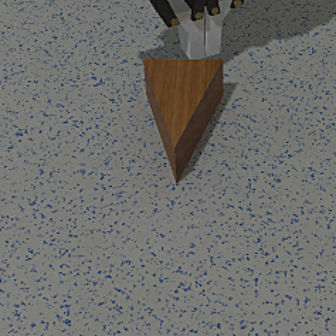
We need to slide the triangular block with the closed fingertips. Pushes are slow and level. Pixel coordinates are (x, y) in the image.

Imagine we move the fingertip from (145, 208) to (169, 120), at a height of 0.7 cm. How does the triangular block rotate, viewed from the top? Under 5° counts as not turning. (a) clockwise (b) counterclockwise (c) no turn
b
